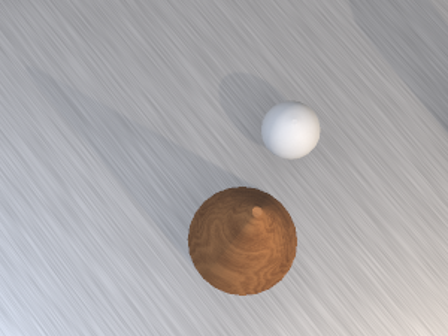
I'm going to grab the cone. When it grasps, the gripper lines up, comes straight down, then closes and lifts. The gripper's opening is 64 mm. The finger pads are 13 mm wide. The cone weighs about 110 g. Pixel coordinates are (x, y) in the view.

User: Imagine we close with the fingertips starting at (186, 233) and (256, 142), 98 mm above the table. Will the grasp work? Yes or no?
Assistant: No
